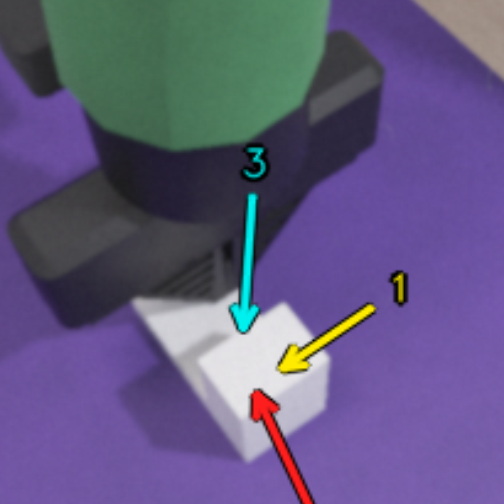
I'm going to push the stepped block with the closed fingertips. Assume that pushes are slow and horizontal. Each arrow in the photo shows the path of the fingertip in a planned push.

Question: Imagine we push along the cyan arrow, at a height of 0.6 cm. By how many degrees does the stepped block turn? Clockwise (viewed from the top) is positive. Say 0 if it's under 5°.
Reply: -25
